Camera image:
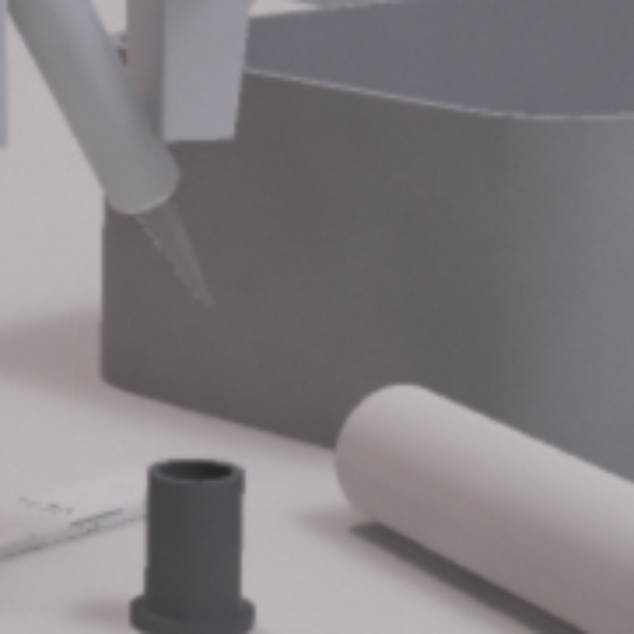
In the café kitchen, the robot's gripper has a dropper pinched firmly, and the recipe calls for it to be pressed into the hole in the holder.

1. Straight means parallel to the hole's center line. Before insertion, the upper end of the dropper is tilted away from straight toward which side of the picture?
Left

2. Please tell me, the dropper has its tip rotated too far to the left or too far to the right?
Too far to the right.

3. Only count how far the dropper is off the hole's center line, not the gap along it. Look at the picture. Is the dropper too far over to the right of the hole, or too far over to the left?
right

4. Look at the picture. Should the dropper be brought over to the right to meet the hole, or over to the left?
left

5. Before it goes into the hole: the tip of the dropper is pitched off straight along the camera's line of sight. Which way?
Away from the lens
